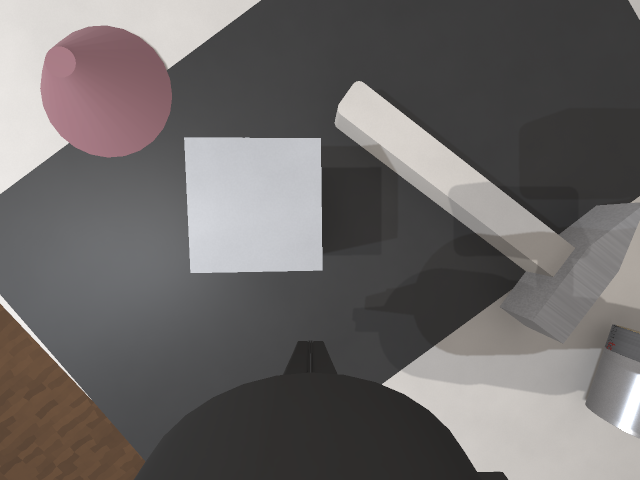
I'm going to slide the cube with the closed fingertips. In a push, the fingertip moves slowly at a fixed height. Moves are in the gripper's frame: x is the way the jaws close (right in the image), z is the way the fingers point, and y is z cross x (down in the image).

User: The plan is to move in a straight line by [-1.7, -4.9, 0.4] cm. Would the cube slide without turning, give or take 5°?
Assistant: Yes.
